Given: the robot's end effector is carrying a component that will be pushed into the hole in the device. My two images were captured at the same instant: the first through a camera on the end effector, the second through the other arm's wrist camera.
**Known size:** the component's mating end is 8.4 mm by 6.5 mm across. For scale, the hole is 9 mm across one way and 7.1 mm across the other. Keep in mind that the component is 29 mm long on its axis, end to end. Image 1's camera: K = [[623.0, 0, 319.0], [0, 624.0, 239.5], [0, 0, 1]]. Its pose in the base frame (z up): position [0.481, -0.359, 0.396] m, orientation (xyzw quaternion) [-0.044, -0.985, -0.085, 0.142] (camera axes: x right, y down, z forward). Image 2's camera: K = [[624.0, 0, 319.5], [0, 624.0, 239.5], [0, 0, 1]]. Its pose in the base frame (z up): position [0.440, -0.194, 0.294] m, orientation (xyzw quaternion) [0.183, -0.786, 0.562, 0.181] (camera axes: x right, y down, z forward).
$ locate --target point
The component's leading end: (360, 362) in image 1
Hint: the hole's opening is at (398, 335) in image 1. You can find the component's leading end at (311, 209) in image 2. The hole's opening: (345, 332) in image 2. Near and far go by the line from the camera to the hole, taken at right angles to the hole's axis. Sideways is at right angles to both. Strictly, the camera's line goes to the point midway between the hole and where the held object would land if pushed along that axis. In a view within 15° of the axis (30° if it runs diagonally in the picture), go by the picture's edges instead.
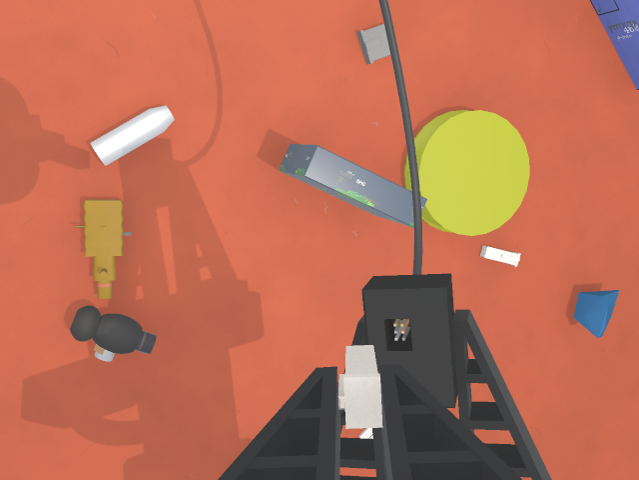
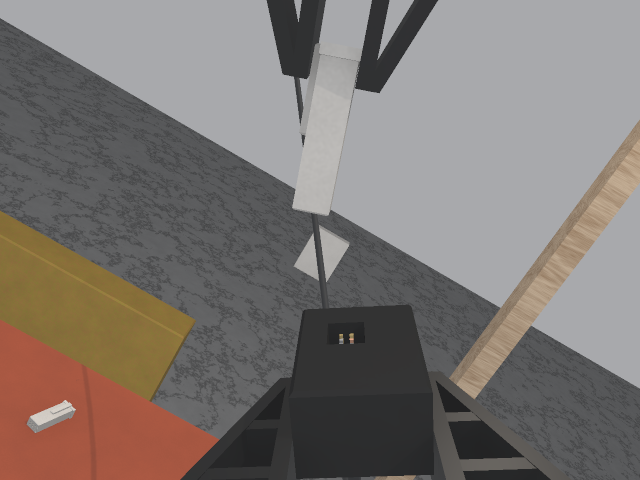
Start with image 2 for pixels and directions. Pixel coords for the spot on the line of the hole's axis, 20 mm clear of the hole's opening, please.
(339, 232)
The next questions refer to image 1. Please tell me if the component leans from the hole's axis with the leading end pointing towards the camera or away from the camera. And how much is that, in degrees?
Away, 13°
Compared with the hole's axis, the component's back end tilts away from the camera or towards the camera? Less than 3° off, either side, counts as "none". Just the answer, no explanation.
Towards
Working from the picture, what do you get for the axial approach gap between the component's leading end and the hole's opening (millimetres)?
24.1 mm
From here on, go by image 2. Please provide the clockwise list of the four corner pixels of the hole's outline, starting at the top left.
(328, 323), (363, 321), (365, 342), (326, 344)
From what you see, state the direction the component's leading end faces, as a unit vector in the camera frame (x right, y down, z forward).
[-0.19, 0.96, 0.20]
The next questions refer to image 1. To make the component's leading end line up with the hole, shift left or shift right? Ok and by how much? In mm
Right, 5.0 mm
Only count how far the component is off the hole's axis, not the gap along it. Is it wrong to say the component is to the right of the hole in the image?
Yes
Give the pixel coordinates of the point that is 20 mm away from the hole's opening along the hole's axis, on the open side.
(384, 362)
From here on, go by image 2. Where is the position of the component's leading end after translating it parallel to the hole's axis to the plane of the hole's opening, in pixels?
(320, 330)
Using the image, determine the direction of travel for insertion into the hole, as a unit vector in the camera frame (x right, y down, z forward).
[0.07, 0.95, 0.30]
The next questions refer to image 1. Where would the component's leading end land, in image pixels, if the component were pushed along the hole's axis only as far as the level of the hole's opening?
(380, 329)
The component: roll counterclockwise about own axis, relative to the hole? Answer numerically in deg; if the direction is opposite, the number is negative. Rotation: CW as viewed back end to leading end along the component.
-2
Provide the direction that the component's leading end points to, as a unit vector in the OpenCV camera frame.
[0.05, -0.07, 1.00]
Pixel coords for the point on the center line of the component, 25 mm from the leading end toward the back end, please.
(362, 396)
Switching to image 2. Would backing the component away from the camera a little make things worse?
Yes
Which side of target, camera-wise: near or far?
Far.
